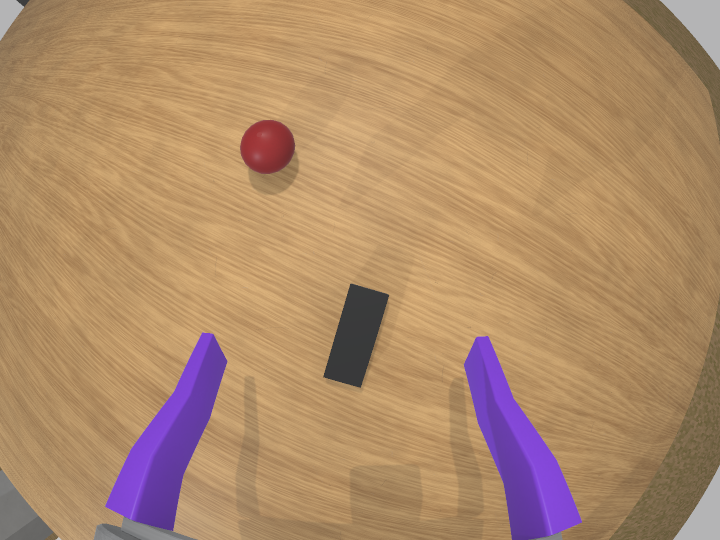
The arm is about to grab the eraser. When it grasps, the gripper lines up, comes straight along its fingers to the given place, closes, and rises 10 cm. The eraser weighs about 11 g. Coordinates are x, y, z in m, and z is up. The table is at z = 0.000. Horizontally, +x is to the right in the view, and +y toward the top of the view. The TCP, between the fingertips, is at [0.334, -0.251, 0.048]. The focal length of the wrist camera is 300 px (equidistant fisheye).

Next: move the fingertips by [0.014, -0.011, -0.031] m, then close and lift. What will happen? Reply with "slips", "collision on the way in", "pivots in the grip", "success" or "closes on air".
success

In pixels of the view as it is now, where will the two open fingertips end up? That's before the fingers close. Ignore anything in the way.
[271, 357] and [472, 357]

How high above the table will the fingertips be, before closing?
0.017 m
